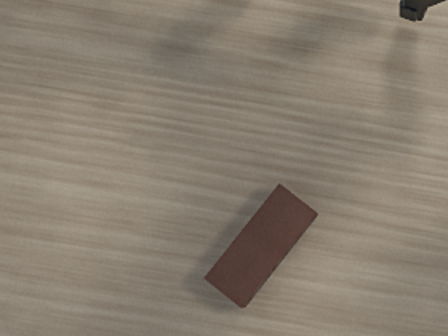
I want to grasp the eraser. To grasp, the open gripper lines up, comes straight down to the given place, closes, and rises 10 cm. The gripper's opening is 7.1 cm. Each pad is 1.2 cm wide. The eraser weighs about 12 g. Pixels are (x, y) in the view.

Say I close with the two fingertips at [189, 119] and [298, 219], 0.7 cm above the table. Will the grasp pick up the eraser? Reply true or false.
false
